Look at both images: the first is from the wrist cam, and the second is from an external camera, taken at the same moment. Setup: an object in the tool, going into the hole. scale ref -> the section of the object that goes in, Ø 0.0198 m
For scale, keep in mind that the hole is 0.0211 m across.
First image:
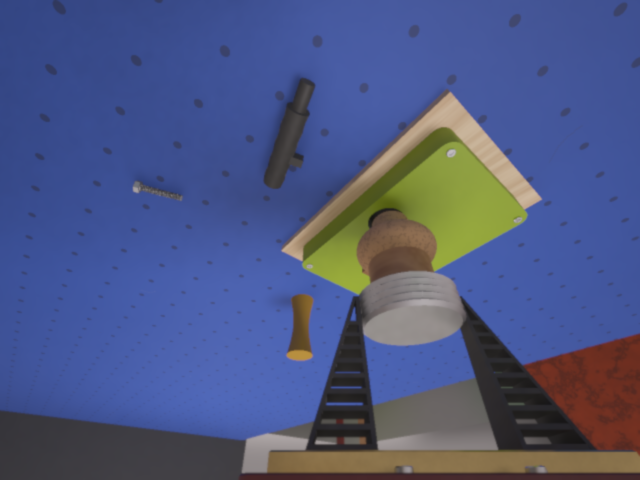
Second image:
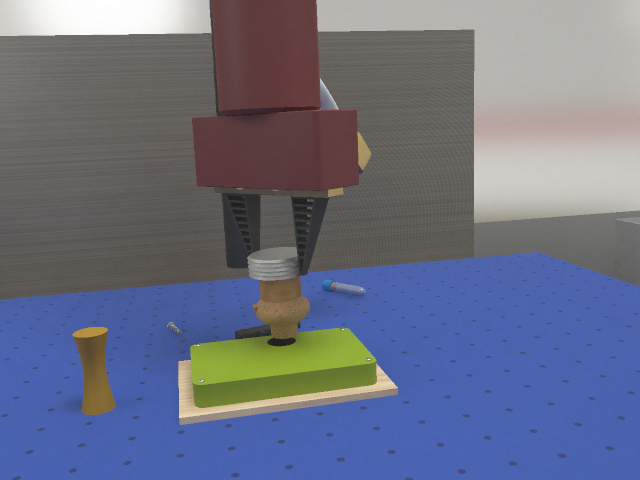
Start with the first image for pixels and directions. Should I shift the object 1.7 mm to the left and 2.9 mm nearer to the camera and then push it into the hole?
No. That move goes the wrong way. Swing the object's back end 2° nearer to the camera, pivoting on its leading end. Move the object 1.7 mm to the left and 2.9 mm further from the camera. Then slide it straight in.
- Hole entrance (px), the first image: [386, 221]
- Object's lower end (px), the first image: [389, 223]
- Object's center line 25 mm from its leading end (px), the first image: [397, 259]
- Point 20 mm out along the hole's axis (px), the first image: [392, 247]
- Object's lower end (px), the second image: [284, 334]
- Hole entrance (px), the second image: [281, 341]
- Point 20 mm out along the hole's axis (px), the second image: [280, 314]
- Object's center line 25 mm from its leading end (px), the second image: [281, 301]
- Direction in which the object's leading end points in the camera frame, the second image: [0.08, 0.97, 0.21]
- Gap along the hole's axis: 4.7 mm
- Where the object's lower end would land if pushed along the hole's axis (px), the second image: [285, 340]
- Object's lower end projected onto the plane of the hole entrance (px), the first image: [388, 217]
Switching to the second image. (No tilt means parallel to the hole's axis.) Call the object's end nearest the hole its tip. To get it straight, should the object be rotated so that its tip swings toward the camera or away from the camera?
Toward the camera
